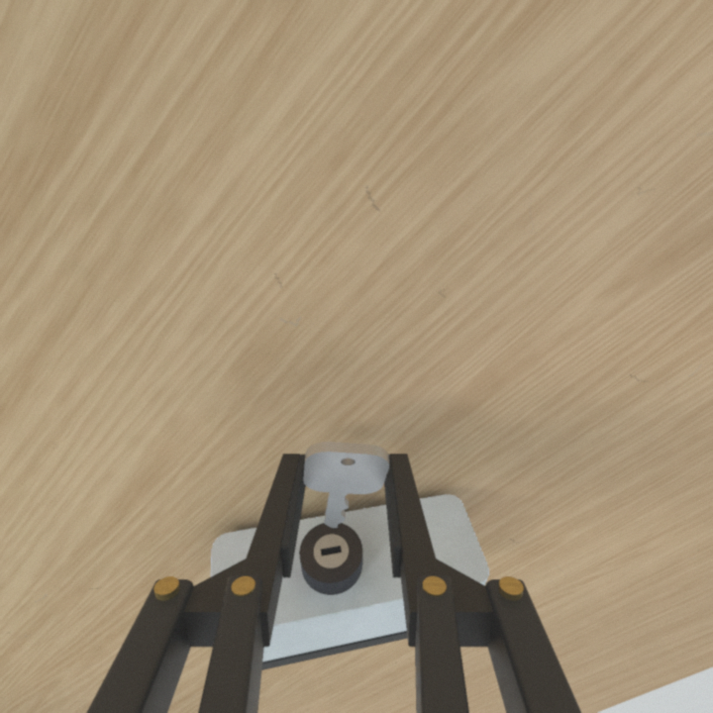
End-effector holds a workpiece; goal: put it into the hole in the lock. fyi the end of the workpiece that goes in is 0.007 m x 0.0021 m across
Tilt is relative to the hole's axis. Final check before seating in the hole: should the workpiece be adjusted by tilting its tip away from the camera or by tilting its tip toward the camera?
It should be adjusted by tilting its tip 6.8° toward the camera.

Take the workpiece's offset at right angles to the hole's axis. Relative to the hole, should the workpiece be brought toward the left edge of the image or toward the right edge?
It should be brought toward the left edge.

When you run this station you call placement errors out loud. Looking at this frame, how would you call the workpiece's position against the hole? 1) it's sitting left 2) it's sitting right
2

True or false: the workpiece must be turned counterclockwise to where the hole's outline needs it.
True

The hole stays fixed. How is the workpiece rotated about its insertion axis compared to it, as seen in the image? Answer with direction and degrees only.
clockwise 11.0 degrees

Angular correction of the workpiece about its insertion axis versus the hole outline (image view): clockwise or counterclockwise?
counterclockwise

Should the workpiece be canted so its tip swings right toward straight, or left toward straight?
Right

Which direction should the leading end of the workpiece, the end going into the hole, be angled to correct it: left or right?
right

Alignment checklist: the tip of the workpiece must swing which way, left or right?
right
